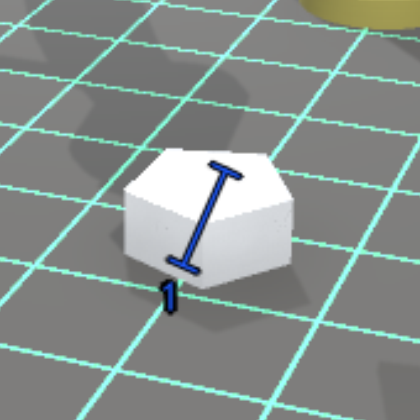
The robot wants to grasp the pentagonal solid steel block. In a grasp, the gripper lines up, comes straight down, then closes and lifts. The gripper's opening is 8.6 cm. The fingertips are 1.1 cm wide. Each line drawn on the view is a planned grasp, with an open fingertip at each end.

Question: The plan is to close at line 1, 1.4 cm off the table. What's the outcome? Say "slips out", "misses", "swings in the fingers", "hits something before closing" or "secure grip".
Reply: secure grip
